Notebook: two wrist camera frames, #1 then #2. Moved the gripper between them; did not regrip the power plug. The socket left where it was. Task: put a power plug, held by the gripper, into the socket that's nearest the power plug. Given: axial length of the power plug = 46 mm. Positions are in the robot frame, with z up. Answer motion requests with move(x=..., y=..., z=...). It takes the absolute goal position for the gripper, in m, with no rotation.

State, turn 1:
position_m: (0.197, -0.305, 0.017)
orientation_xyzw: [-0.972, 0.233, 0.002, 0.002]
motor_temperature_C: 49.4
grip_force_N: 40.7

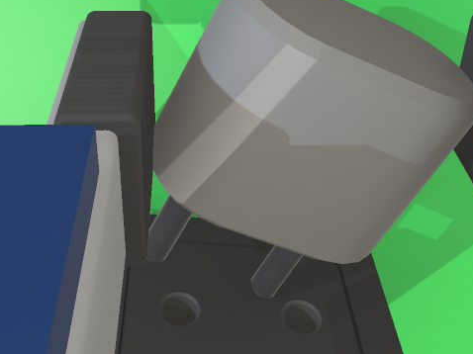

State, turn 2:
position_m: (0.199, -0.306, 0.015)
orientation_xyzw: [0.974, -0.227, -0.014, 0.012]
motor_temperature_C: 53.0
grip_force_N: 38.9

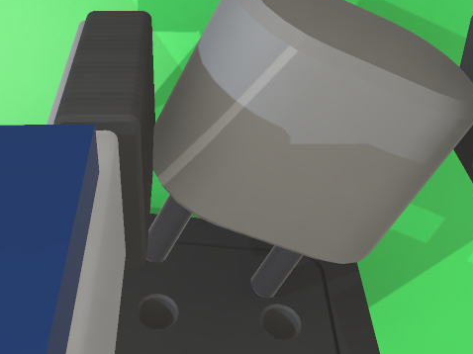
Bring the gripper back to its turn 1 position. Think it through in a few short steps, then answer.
Now at (0.199, -0.306, 0.015)
Move by (-0.002, 0.001, 0.002)
x: 0.199 - 0.002 = 0.197
y: -0.306 + 0.001 = -0.305
z: 0.015 + 0.002 = 0.017
Answer: move(x=0.197, y=-0.305, z=0.017)
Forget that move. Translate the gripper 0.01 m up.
move(x=0.199, y=-0.306, z=0.025)
